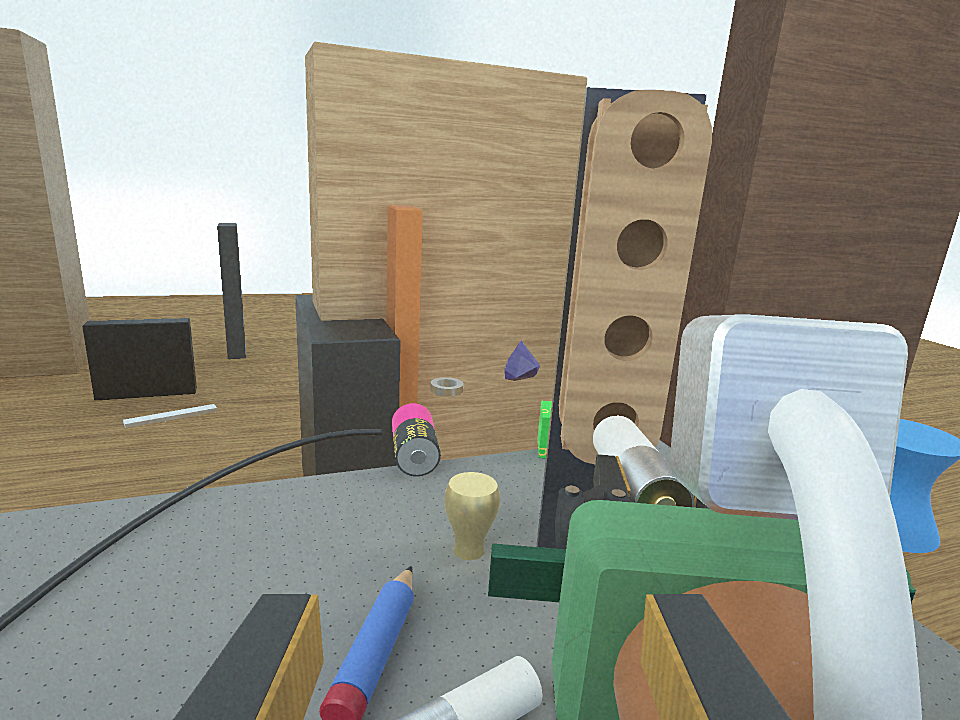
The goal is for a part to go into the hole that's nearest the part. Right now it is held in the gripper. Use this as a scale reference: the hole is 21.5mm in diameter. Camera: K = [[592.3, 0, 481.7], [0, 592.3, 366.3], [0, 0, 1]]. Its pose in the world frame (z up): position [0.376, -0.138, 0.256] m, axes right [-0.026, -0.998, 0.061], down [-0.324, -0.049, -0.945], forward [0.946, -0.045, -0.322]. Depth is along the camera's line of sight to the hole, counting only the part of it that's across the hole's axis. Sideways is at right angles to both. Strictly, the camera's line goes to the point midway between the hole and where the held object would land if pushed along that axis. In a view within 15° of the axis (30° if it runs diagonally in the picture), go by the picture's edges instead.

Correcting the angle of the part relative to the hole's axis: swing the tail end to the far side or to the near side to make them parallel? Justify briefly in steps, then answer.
Leading end at (615, 437)
50 mm back along its center line: (647, 481)
If it were straight, that would be at (637, 495)
The difference has a component of 8.7 px to the near side
At about 2.35 px/mm, that's 8.7 / 2.35 = 3.7 mm
Its tail end leans asin(3.7 / 50) = 4° that way, so its leading end points to the far side
Answer: Far side

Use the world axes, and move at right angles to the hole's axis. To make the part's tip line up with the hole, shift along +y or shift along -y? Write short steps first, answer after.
Move right ≈ 2.5 mm, along [-0.07, -0.89, 0.44]
Move to the far side ≈ -0.5 mm, along [-0.03, -0.44, -0.90]
y: 2.5 × -0.89 + -0.5 × -0.44 = -2.0 mm
Answer: -y

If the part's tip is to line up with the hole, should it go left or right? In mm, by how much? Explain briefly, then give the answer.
Leading end at (615, 437), hole at (615, 423)
Gap along the axis ≈ 12.8 mm
Pushed straight in, it lands at (611, 425)
Its miss has a component of 5.3 px left
Scale that way ≈ 2.13 px/mm
Offset = 5.3 / 2.13 = 2.5 mm
Answer: 2.5 mm right

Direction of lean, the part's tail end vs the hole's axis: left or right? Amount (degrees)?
6° right

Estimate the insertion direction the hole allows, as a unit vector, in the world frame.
[1.00, -0.08, 0.00]

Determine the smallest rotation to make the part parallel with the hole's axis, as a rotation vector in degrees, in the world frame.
[-1, -6, -4]

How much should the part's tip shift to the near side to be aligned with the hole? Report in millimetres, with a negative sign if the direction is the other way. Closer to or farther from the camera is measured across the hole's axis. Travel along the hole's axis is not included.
0.5

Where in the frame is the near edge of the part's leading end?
(607, 417)

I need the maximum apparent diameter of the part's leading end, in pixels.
46

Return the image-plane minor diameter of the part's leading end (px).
43

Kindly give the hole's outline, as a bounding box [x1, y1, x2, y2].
[593, 402, 638, 443]

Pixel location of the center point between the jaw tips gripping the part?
(645, 471)

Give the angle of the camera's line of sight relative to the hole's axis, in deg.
26

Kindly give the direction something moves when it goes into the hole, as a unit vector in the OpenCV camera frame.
[0.05, -0.32, 0.95]

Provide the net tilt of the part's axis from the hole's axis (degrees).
7
